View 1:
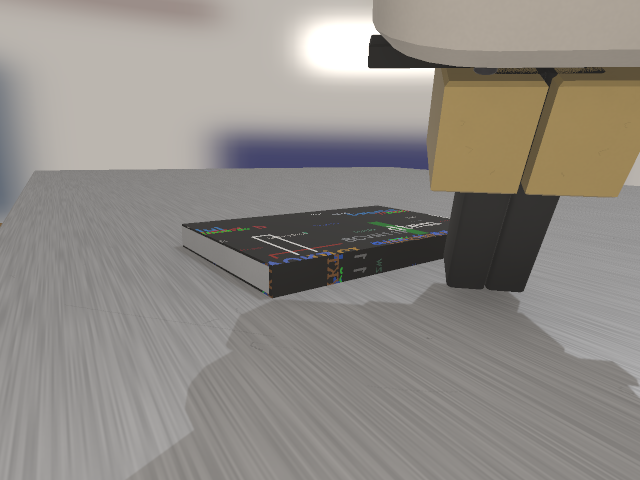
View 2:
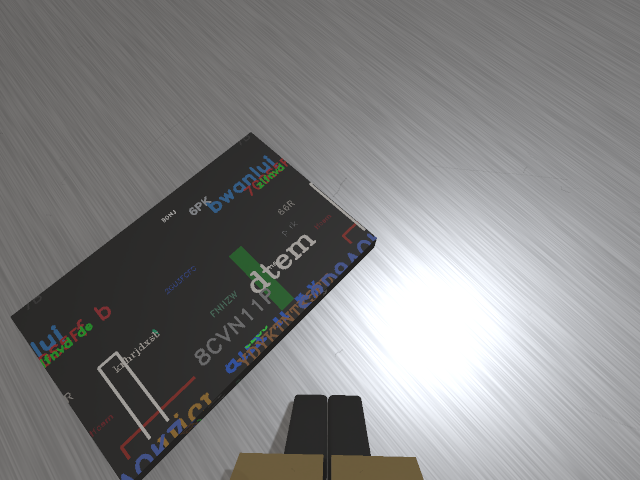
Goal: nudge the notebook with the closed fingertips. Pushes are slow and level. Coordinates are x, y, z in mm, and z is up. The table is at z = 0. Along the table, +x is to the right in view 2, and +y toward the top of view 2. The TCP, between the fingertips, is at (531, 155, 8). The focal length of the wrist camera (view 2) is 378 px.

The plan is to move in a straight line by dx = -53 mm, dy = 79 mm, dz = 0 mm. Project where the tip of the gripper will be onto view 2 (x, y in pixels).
(217, 238)

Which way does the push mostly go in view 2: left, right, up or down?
up

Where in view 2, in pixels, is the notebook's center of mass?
(203, 280)

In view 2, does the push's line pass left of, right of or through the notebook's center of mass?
Right of it

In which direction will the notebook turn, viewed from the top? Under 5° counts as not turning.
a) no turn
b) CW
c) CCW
c

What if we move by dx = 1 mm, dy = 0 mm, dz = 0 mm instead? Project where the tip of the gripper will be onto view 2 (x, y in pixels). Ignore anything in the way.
(330, 417)

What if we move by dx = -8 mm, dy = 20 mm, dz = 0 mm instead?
(309, 365)

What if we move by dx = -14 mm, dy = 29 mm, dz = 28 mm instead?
(288, 332)

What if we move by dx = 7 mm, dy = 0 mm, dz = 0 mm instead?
(346, 417)
